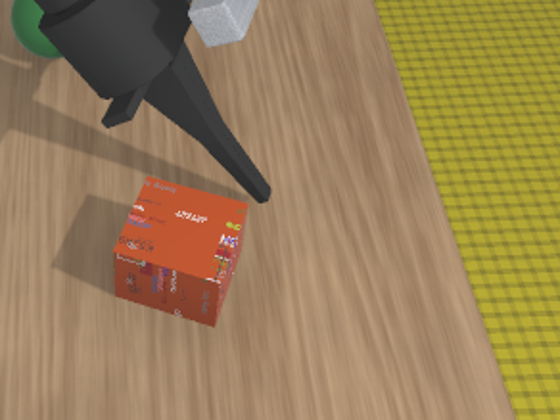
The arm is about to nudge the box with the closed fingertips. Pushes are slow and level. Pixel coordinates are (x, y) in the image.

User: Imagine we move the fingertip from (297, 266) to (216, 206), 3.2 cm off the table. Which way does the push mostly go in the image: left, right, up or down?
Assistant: left

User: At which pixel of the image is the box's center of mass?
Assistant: (180, 250)

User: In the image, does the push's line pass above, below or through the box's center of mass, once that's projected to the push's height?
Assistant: Above it

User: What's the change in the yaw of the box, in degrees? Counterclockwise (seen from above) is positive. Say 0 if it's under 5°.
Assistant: 42
